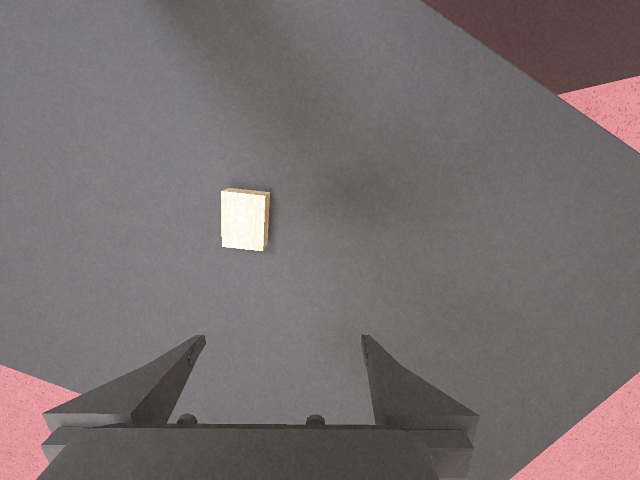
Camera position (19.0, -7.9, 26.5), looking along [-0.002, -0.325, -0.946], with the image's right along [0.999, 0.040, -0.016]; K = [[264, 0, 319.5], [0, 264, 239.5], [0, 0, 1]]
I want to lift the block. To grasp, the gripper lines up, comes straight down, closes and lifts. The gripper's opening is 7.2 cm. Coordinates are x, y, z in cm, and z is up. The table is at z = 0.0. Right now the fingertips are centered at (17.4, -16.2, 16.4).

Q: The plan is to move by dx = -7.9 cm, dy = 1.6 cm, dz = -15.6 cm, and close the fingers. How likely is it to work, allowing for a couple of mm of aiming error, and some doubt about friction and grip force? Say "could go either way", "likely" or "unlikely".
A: unlikely
